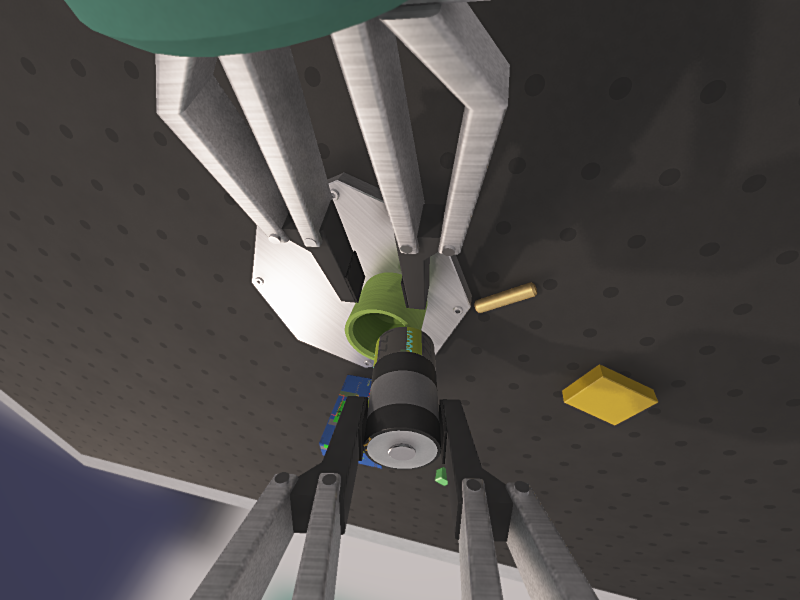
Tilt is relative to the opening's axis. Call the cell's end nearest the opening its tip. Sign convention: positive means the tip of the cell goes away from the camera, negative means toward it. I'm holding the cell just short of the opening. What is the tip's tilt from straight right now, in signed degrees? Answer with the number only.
6
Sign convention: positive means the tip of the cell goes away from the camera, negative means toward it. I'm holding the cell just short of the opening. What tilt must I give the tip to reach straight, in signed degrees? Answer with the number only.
-6
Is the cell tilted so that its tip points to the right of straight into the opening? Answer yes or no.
no
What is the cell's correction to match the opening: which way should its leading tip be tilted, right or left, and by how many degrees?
Right, 10 degrees
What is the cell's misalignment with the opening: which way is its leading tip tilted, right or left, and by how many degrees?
Left, 10 degrees
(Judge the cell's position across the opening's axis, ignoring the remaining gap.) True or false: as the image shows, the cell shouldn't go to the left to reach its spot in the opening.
False
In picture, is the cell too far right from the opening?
Yes
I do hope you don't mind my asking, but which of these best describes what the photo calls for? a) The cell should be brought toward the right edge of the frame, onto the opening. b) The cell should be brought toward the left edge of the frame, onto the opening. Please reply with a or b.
b
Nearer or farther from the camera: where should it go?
farther
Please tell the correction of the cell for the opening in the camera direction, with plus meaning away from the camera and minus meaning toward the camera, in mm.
+5.3 mm
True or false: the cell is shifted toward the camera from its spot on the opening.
True
